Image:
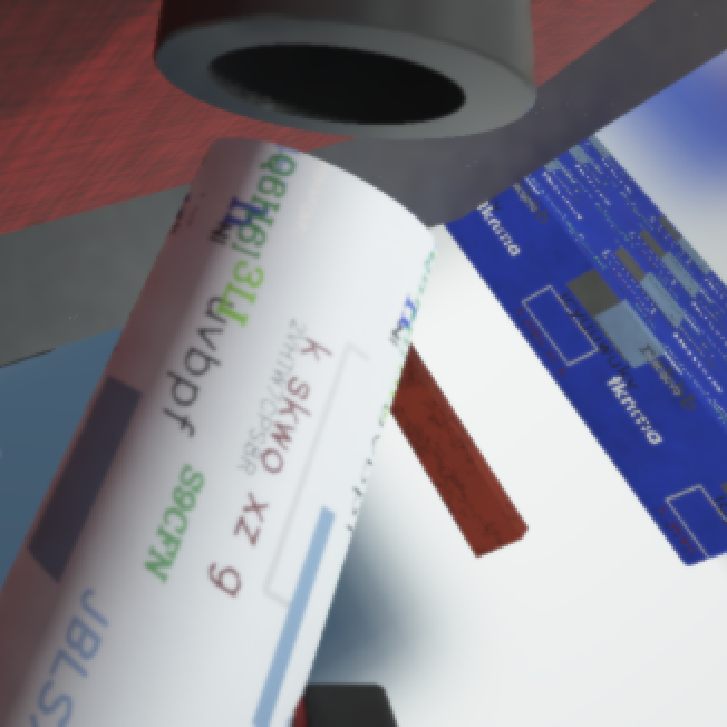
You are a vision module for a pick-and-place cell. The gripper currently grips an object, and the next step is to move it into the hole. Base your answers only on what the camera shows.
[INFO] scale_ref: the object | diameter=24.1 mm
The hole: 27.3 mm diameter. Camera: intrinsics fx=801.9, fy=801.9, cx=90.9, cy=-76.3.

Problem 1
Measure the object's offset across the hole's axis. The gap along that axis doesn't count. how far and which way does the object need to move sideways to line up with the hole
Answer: 0.8 mm right
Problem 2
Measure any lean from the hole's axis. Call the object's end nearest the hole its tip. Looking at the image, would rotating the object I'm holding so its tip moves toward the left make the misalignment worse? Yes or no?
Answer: No
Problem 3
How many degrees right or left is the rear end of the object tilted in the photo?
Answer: 16° left.
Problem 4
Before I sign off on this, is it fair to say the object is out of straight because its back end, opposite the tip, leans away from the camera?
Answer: No
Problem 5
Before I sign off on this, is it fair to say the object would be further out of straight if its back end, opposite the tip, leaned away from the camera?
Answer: No
